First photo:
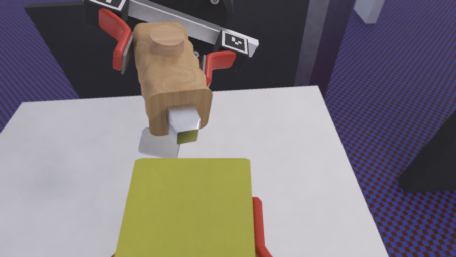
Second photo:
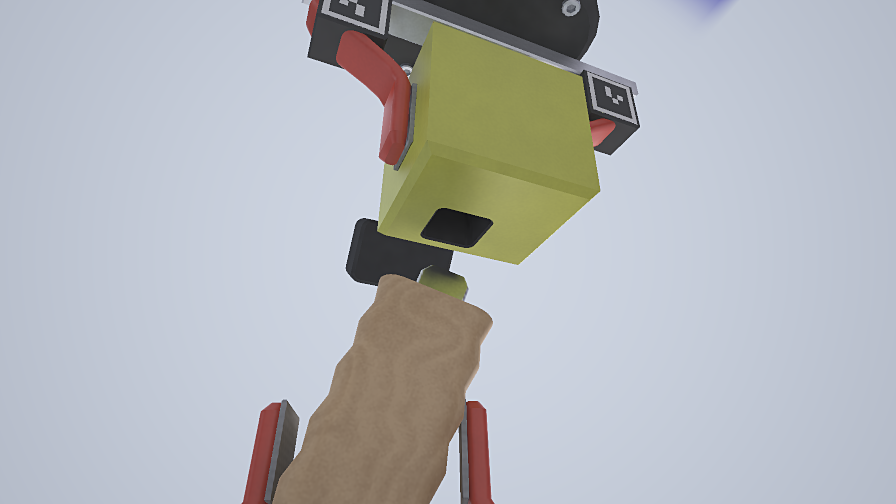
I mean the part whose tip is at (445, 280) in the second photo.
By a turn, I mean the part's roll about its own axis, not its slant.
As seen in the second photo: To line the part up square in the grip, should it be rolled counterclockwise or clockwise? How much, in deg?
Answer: 12.0° counterclockwise

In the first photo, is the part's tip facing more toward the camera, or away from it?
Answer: Toward

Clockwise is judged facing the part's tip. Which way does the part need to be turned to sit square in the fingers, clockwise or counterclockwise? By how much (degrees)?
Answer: 12.0° clockwise

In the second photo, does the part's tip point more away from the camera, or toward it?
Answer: Away

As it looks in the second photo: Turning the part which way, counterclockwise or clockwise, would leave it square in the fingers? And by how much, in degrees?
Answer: 12.0° counterclockwise
